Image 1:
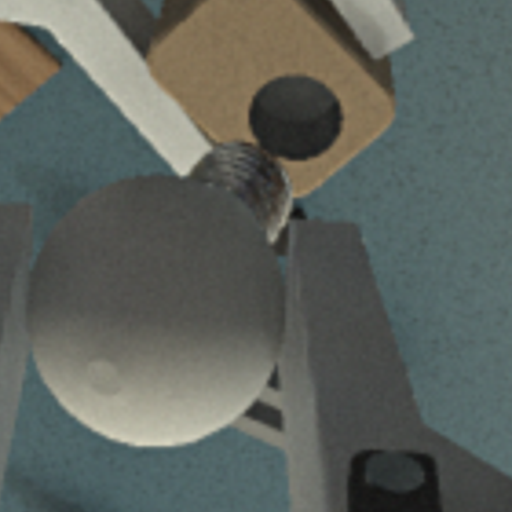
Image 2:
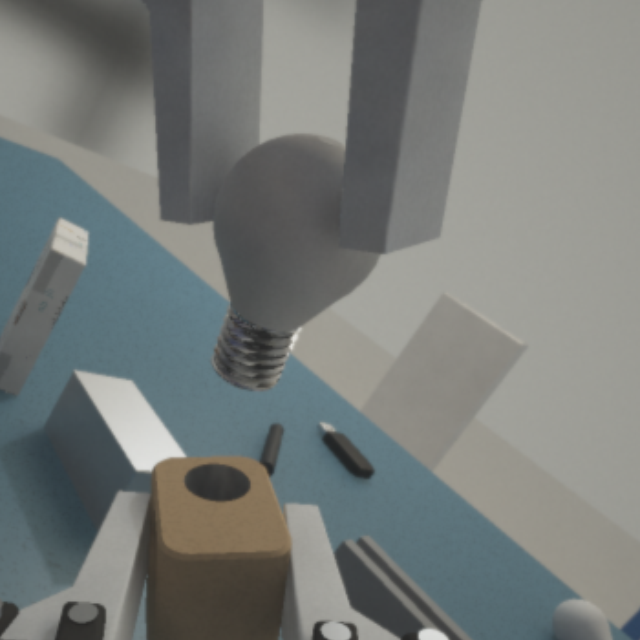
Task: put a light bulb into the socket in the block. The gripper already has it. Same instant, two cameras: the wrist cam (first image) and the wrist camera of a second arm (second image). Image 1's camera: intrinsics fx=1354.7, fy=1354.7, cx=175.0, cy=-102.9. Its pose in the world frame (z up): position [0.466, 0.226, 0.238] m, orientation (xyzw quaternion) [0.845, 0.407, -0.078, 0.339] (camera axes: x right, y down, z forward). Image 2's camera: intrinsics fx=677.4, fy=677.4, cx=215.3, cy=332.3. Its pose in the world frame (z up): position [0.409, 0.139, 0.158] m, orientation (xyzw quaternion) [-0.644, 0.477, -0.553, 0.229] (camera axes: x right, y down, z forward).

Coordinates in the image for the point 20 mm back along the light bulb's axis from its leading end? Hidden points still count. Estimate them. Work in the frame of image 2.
(277, 280)
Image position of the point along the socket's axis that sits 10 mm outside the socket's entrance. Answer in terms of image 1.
(294, 147)
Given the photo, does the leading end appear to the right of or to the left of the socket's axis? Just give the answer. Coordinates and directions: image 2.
right
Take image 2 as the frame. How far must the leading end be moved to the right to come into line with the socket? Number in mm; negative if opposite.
-3.4
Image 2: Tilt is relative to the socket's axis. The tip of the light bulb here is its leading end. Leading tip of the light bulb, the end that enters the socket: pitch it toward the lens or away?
Toward the lens
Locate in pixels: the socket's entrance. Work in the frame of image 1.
(295, 118)
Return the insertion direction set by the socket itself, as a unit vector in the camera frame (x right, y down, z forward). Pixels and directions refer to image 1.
[0.10, -0.27, 0.96]
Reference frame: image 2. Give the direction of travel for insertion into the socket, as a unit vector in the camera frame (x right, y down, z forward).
[-0.07, 0.93, 0.36]
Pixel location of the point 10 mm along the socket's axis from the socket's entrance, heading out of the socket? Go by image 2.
(220, 441)
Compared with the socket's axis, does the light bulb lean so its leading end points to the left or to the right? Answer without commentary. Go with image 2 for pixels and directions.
left
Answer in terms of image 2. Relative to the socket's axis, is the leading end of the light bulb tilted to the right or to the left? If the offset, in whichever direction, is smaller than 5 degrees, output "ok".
left
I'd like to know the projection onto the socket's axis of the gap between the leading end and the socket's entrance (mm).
29.6 mm
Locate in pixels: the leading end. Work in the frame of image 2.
(244, 370)
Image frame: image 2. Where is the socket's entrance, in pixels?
(217, 481)
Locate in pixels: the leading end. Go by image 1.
(245, 187)
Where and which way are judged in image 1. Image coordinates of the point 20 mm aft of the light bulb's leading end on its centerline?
(192, 258)
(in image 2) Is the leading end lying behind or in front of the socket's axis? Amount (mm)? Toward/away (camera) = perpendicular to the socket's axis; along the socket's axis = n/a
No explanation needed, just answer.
in front, 6.5 mm
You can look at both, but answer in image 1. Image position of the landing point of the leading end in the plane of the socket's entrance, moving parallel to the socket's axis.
(254, 95)
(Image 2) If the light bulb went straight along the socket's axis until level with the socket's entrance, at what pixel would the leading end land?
(231, 500)
